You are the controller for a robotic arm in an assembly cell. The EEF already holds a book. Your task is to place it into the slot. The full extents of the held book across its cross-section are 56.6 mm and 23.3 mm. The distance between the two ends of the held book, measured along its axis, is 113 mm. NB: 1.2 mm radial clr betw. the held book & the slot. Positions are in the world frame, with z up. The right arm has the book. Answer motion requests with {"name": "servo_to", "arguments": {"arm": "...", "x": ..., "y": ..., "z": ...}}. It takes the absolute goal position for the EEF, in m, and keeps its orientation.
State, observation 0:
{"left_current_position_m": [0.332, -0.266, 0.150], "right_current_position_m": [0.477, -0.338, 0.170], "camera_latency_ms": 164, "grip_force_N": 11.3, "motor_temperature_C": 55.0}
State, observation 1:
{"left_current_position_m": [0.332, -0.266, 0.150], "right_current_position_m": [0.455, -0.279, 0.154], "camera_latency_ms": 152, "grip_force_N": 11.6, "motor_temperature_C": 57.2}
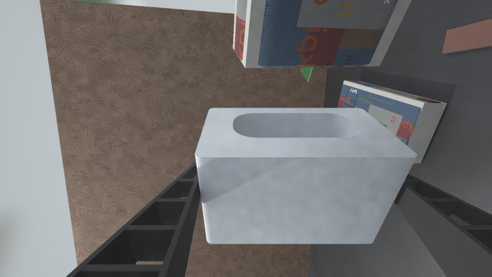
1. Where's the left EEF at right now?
[0.332, -0.266, 0.150]
